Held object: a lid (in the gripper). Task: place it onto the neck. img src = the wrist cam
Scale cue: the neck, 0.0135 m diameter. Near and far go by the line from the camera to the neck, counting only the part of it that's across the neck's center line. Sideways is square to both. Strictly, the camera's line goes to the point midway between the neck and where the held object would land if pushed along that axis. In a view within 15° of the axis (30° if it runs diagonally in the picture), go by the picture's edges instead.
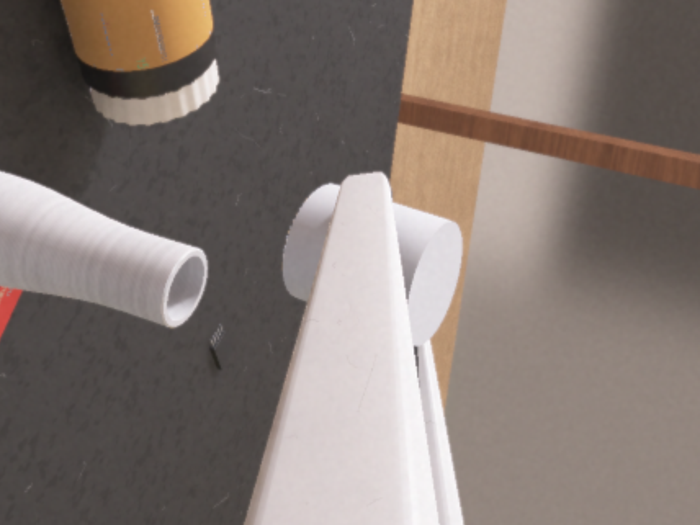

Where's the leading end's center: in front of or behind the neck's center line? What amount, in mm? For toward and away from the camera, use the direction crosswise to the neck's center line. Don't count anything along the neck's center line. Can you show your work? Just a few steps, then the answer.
Leading end at (316, 240), neck at (186, 288)
Gap along the axis ≈ 19.4 mm
Pushed straight on, it lands at (218, 212)
Its miss has a component of 5.4 px away from the viewer
Scale that way ≈ 2.64 px/mm
Offset = 5.4 / 2.64 = 2.0 mm
=> behind, 2.0 mm
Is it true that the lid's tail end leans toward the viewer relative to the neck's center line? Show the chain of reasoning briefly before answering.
Leading end at (316, 240)
20 mm back along its center line: (419, 276)
If it were straight, that would be at (426, 271)
The difference has a component of 4.0 px toward the viewer
At about 1.35 px/mm, that's 4.0 / 1.35 = 3.0 mm
Its tail end leans asin(3.0 / 20) = 9° that way, so its leading end points away from the viewer
=> yes
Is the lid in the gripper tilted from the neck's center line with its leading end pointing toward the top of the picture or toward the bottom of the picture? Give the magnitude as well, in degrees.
up, 4°
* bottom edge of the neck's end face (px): (172, 328)
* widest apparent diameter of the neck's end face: 83 px
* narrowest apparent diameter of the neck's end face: 36 px
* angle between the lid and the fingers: 62°
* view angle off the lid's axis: 61°
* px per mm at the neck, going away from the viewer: 2.7
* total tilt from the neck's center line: 9°
